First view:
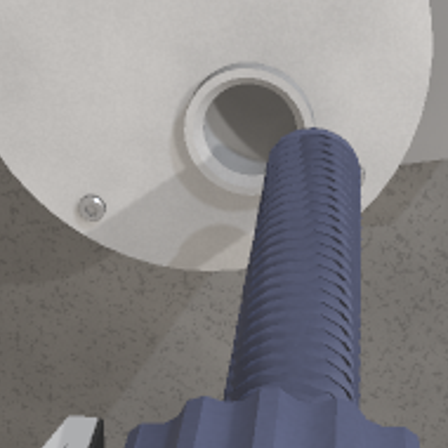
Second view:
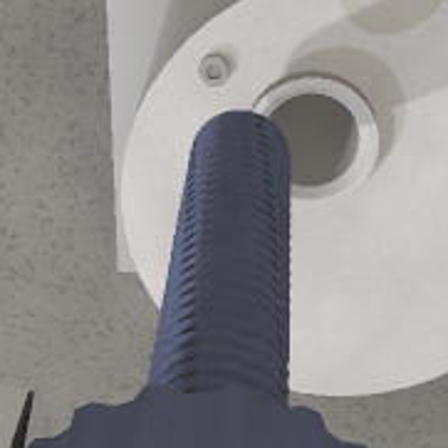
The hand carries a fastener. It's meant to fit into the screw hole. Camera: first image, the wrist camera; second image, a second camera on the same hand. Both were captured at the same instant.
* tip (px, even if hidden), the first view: (313, 172)
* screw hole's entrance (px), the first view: (249, 134)
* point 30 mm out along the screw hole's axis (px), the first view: (235, 195)
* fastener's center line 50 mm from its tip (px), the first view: (301, 298)
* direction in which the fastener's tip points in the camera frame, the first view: [0.05, -0.64, 0.77]
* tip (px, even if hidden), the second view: (240, 156)
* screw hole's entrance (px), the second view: (310, 145)
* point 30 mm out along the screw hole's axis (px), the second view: (312, 211)
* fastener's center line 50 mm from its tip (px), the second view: (227, 289)
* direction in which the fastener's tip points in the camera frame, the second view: [0.05, -0.64, 0.77]
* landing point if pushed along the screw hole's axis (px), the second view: (243, 125)
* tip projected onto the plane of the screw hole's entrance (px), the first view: (316, 142)
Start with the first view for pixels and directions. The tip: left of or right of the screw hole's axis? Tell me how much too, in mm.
right, 14.6 mm
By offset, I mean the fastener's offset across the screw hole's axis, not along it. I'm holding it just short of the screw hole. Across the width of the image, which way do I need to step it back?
To the left.
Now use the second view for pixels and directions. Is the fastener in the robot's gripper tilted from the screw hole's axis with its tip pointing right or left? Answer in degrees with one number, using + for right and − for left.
0
